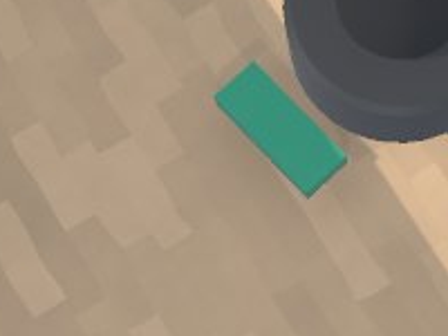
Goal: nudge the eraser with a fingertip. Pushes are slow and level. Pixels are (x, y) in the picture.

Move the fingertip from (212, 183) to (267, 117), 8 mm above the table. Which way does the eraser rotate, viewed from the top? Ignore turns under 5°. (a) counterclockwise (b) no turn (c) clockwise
c
